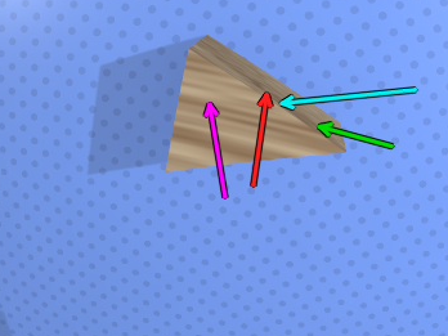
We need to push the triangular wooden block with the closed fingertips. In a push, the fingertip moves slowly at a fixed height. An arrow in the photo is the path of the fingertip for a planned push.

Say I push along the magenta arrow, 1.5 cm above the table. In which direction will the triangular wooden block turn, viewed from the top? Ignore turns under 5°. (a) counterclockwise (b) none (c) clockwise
c

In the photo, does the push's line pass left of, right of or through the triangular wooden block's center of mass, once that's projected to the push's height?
Left of it

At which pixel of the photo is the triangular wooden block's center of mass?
(239, 110)
